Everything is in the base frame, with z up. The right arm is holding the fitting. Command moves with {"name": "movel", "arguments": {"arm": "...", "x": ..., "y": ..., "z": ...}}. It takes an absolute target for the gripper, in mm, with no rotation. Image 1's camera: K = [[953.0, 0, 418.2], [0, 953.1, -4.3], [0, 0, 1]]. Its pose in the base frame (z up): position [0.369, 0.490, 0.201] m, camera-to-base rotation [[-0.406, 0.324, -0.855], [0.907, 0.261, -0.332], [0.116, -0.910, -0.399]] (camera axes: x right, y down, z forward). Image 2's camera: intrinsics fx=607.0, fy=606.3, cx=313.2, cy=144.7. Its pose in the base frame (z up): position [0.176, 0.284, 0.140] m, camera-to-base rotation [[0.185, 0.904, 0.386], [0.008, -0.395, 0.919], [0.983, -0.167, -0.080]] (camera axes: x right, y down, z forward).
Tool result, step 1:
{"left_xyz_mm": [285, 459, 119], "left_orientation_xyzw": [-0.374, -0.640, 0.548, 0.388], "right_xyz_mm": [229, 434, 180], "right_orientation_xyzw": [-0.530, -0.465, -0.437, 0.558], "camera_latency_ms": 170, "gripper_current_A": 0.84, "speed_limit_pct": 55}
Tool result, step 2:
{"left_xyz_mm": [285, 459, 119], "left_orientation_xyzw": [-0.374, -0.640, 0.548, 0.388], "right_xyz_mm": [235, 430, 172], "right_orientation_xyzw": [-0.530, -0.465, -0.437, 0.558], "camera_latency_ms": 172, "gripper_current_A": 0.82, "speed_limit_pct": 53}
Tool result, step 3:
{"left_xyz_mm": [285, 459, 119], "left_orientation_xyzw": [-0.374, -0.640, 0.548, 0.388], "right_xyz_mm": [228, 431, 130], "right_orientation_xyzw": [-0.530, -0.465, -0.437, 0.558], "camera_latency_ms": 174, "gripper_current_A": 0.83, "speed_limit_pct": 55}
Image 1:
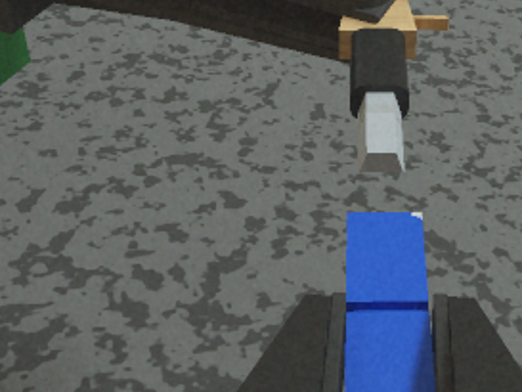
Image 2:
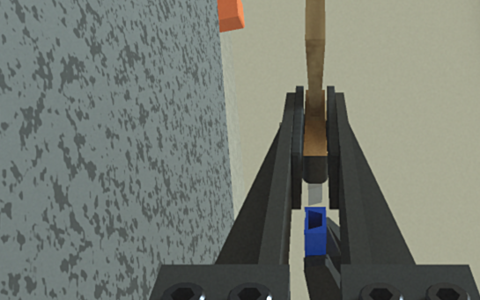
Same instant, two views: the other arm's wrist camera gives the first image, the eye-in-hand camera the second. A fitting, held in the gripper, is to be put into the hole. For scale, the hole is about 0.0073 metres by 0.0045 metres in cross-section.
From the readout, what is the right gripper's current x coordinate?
228

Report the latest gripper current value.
0.83 A

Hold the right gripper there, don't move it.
{"name": "movel", "arguments": {"arm": "right", "x": 228, "y": 431, "z": 130}}
